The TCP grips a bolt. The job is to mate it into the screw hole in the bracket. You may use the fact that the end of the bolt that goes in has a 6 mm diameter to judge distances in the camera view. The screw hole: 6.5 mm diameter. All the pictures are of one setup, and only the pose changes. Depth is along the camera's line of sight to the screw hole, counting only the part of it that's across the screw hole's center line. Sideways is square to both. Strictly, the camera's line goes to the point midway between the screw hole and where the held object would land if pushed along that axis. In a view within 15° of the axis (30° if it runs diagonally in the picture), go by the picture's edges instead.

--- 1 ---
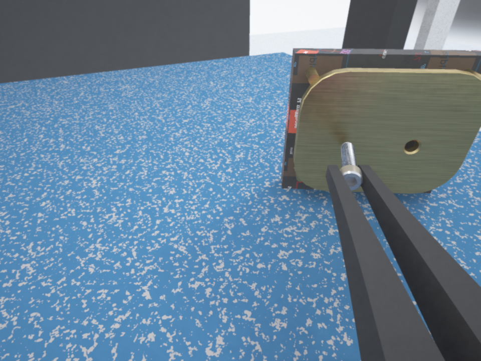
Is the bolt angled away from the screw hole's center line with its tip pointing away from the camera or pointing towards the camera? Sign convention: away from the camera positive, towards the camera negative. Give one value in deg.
8
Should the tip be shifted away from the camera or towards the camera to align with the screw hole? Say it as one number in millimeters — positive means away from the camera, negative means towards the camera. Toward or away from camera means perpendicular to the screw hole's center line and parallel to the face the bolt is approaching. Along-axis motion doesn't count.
21.8
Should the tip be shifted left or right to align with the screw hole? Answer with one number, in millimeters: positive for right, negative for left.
24.2

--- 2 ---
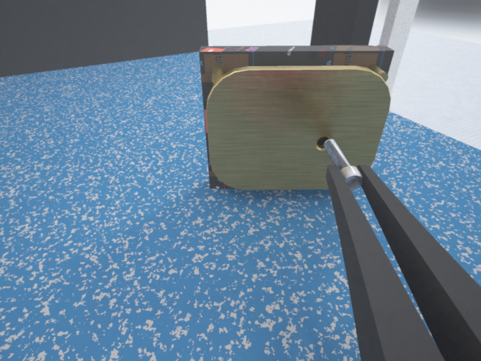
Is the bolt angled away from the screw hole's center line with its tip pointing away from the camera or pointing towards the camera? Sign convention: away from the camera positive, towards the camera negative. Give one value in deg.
-3
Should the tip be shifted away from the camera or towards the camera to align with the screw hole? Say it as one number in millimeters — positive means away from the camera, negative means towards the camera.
0.4
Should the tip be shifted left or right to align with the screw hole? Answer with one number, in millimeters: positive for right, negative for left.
-2.2

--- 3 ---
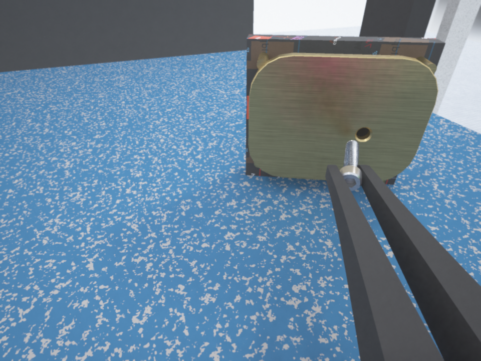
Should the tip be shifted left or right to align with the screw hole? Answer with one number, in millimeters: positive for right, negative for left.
6.5

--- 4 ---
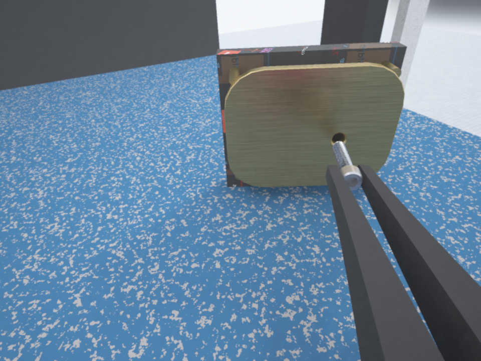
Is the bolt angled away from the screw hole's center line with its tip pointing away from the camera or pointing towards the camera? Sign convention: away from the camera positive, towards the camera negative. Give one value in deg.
4
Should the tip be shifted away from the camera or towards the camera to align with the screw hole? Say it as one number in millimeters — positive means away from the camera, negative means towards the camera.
1.4
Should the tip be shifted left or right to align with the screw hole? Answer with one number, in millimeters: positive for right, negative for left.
1.6

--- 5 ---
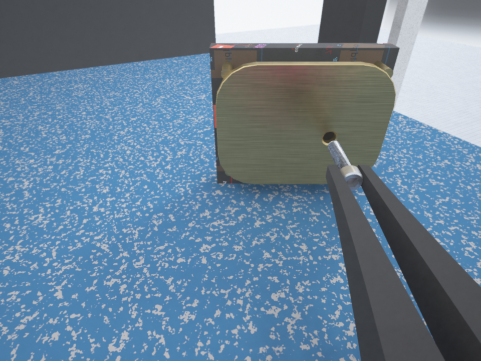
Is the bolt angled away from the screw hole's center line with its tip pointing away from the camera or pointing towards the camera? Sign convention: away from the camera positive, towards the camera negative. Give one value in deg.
0
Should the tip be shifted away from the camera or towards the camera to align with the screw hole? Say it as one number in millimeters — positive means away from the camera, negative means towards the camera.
0.0
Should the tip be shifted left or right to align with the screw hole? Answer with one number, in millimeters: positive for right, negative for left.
0.0

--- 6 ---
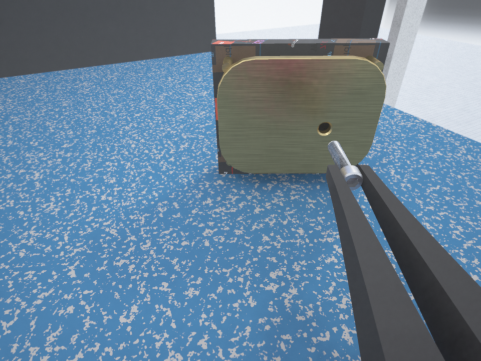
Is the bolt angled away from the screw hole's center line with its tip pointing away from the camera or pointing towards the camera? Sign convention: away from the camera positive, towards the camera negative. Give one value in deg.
0
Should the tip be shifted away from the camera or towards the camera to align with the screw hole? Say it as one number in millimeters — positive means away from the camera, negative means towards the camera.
0.0
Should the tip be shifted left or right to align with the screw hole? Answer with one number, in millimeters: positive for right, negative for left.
0.0

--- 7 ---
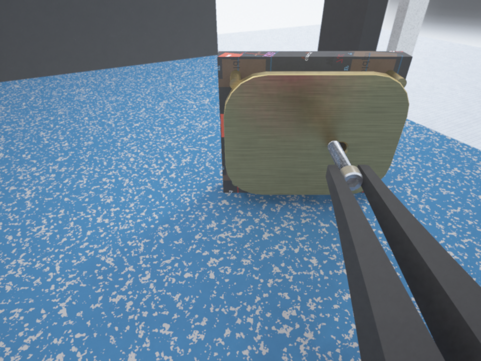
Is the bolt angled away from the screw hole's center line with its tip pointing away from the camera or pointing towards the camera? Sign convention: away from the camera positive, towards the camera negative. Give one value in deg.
0
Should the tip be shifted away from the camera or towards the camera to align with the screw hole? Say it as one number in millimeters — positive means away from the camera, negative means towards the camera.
4.2
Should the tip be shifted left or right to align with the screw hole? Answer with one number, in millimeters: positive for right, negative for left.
2.1

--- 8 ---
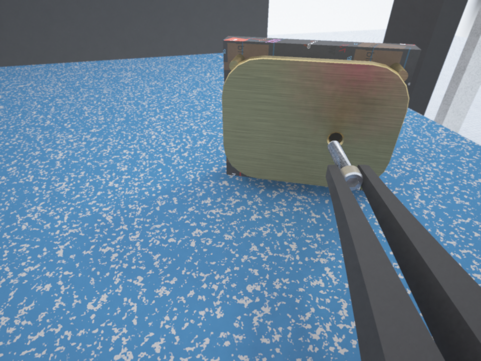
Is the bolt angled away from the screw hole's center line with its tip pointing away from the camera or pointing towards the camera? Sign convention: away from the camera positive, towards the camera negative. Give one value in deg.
-3
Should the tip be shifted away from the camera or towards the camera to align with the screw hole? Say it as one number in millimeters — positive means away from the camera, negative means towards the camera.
-1.4
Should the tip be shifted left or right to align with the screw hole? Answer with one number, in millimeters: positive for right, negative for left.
1.3
